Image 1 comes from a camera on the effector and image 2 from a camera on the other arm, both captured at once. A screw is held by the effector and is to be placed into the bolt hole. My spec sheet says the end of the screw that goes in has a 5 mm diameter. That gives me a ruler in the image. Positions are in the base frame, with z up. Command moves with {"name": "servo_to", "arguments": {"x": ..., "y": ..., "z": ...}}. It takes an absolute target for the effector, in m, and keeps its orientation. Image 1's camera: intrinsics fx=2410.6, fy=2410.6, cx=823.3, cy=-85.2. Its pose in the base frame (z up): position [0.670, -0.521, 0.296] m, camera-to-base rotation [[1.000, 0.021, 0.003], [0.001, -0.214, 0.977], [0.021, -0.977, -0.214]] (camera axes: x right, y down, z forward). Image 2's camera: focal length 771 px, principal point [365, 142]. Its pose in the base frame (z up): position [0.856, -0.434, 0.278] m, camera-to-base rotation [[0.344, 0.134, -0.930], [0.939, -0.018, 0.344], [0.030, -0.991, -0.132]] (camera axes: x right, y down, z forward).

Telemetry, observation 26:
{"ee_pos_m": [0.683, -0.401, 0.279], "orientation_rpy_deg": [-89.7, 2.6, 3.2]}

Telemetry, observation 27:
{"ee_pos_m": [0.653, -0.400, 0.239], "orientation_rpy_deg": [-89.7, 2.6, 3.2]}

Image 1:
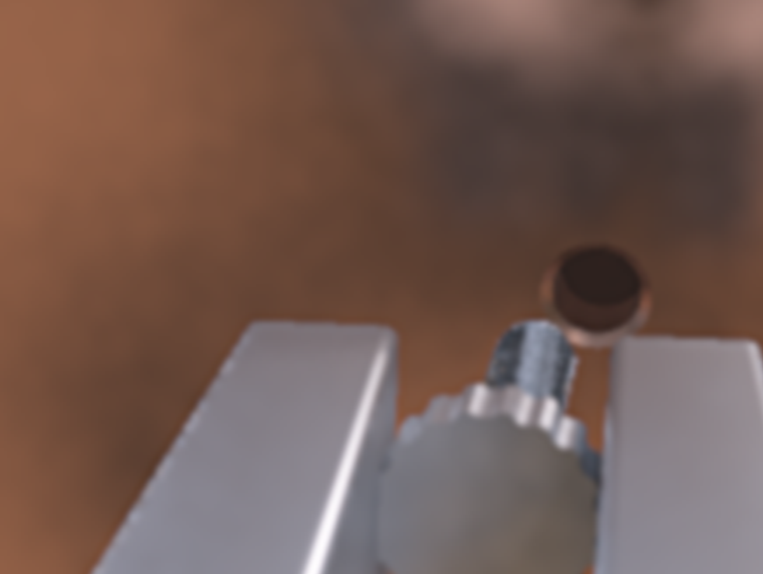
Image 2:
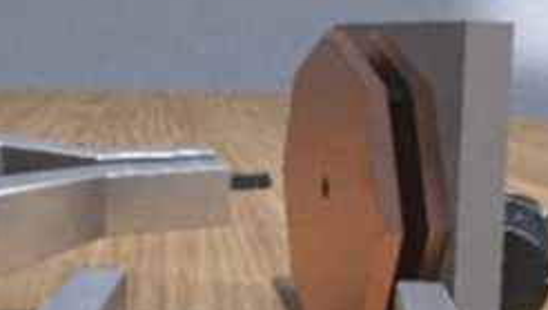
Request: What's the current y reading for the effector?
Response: -0.400
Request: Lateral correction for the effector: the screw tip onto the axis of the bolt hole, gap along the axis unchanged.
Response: {"name": "servo_to", "arguments": {"x": 0.655, "y": -0.400, "z": 0.237}}
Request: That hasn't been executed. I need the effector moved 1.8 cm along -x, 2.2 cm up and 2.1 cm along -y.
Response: {"name": "servo_to", "arguments": {"x": 0.635, "y": -0.421, "z": 0.261}}
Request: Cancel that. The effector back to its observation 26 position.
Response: {"name": "servo_to", "arguments": {"x": 0.683, "y": -0.401, "z": 0.279}}
